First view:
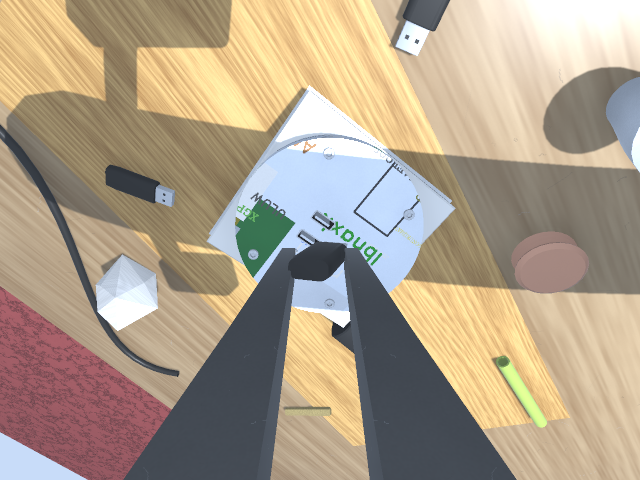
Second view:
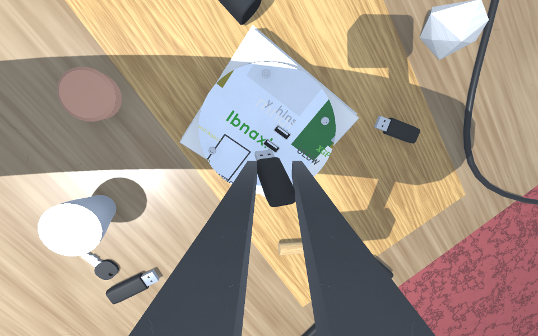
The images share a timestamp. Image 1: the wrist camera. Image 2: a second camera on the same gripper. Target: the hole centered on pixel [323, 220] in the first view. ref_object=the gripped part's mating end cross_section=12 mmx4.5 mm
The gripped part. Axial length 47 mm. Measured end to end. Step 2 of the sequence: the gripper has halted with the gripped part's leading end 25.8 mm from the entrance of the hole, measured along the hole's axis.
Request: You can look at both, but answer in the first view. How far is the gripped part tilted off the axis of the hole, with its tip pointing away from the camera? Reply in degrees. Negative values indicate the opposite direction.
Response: 14
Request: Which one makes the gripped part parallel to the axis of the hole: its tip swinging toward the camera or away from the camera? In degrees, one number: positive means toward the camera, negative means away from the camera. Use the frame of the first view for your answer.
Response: 14
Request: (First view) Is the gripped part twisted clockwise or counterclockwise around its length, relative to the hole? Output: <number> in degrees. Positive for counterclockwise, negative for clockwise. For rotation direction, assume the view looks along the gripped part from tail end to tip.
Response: 37
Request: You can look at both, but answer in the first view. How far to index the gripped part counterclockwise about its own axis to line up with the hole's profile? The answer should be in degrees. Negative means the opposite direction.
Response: -37
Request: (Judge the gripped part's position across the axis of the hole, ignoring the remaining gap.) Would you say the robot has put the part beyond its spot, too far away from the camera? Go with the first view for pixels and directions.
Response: Yes
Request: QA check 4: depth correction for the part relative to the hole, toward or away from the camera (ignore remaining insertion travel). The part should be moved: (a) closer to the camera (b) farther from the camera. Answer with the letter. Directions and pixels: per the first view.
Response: a
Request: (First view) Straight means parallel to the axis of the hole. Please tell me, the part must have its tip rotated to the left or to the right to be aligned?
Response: To the left.
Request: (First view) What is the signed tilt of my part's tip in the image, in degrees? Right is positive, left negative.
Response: 14°
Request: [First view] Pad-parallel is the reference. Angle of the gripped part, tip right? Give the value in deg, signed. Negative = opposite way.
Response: 15
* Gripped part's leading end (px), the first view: (335, 246)
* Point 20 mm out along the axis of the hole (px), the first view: (323, 234)
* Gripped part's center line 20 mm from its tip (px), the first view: (325, 255)
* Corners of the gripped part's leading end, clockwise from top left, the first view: (323, 241), (347, 243), (347, 252), (323, 250)
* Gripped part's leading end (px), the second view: (263, 152)
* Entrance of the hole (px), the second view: (271, 145)
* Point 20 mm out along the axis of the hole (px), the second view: (271, 155)
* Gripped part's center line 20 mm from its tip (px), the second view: (270, 170)
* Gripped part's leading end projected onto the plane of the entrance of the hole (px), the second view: (264, 140)
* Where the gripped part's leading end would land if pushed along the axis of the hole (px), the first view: (333, 227)
